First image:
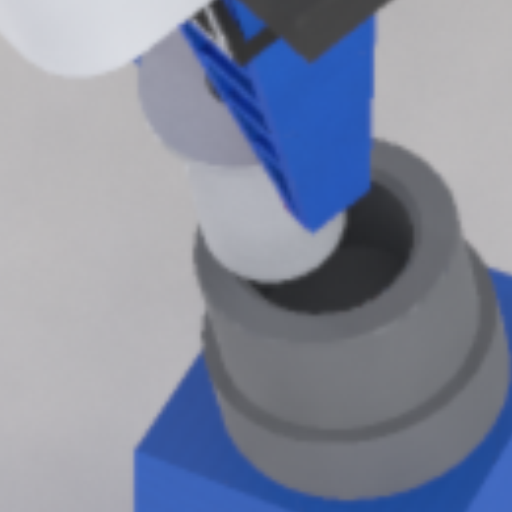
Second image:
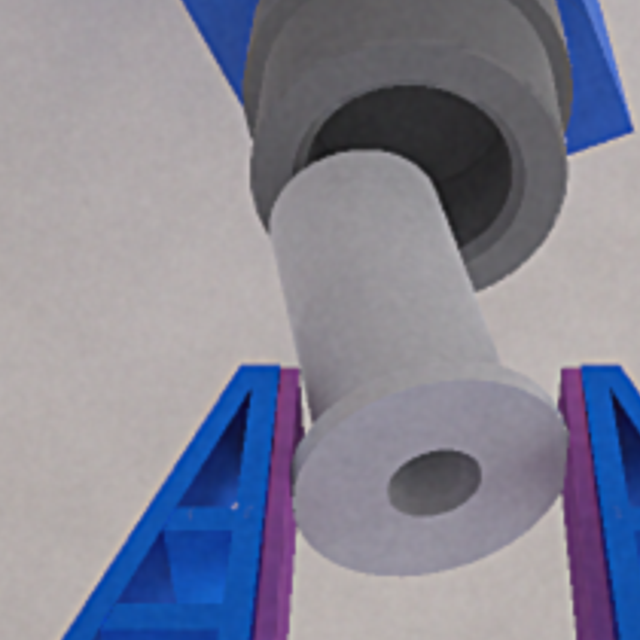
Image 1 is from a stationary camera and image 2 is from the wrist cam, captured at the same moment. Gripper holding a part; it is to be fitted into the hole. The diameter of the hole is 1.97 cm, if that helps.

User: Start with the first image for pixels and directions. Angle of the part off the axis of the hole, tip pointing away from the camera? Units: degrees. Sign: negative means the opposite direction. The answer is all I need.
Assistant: 12
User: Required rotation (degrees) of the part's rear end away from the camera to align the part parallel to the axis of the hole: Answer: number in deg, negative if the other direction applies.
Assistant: 12
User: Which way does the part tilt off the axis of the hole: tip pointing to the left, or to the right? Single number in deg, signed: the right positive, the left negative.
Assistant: -2
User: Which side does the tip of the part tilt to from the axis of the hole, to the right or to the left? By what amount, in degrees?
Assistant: left, 2 degrees
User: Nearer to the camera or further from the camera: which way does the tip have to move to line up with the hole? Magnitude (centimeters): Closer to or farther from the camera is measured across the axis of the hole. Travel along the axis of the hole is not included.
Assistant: nearer, 0.34 cm
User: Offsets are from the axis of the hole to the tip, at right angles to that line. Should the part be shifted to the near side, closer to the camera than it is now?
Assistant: Yes
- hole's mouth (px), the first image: (324, 237)
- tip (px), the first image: (272, 216)
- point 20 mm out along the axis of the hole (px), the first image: (293, 124)
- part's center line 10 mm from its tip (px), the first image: (263, 175)
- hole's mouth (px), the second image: (409, 182)
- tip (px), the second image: (354, 220)
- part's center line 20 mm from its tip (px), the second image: (398, 365)
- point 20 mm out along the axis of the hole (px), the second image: (411, 314)
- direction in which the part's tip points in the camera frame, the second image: [-0.21, -0.62, 0.76]
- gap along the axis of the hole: 0.18 cm
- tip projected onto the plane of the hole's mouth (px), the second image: (355, 210)
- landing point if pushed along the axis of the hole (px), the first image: (275, 226)
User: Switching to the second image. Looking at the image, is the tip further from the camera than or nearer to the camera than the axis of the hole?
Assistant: further
